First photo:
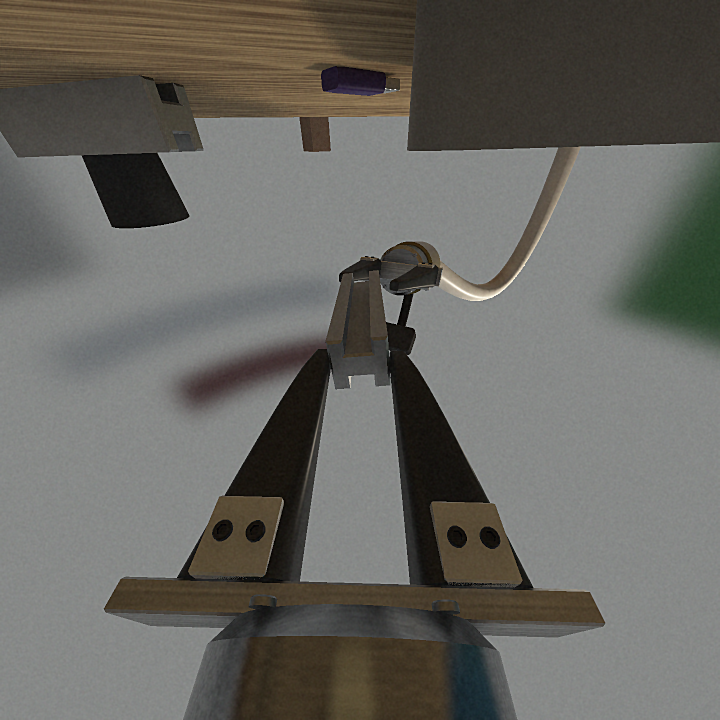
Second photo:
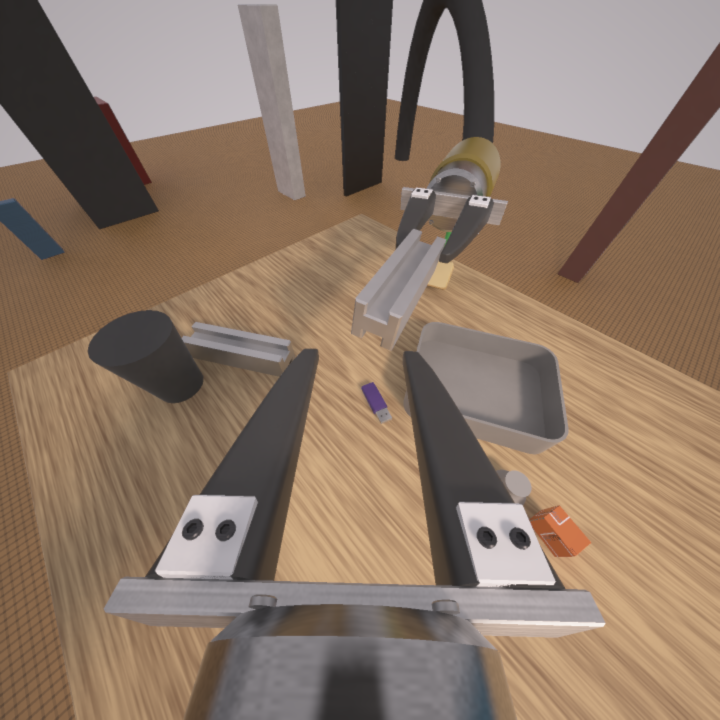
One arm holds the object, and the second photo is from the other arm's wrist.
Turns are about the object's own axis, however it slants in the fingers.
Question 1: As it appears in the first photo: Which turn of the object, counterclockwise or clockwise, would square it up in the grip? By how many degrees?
Clockwise, 7 deg
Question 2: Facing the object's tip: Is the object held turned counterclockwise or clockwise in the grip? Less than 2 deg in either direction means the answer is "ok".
Clockwise
